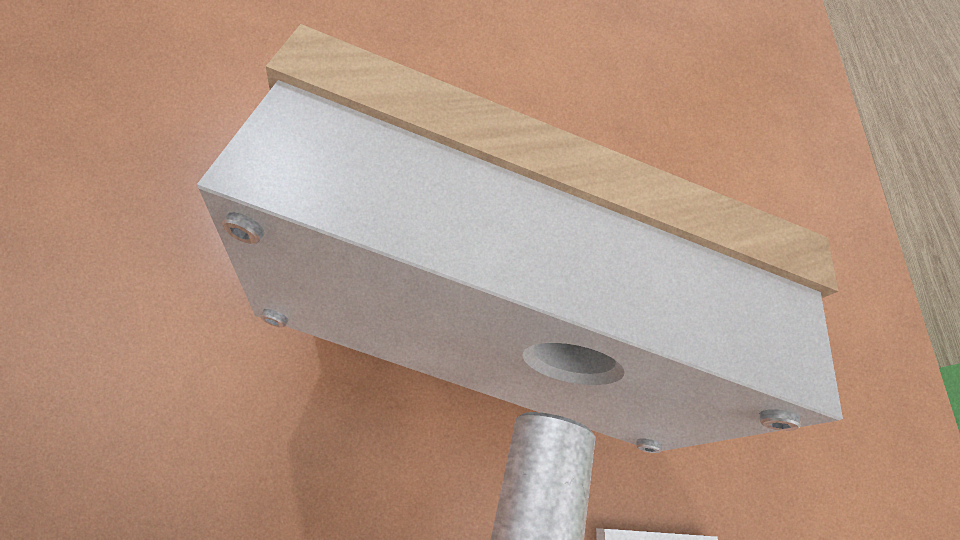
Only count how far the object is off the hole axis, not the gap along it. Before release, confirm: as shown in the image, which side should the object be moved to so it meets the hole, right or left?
Right
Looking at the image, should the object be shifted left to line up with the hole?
No
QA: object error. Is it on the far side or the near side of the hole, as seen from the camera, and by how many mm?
Far side, 5.7 mm
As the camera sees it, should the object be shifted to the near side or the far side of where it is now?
the near side
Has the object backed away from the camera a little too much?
Yes
